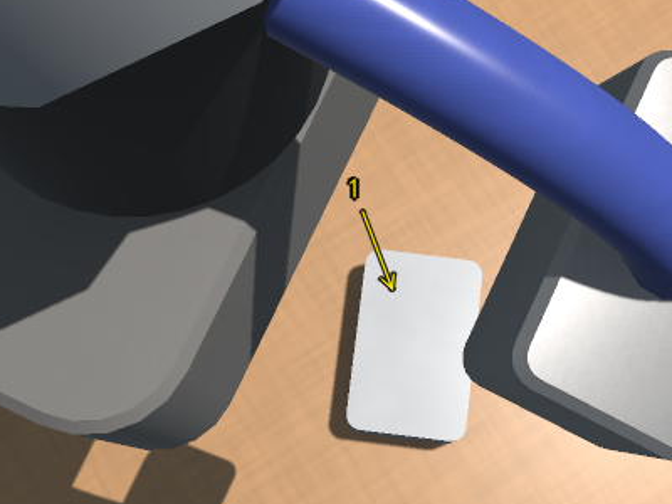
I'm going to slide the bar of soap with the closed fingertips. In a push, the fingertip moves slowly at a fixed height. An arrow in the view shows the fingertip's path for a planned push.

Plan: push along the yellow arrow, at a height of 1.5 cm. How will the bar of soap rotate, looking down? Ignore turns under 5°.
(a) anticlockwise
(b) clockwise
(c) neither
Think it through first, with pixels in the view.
The push goes from [362, 211] to [392, 288].
In the view, it goes mostly down.
The center of mass is at [413, 347].
The push's line passes through the center of mass.
Pushing down, through the center of mass, slides it with almost no turn.
Answer: c
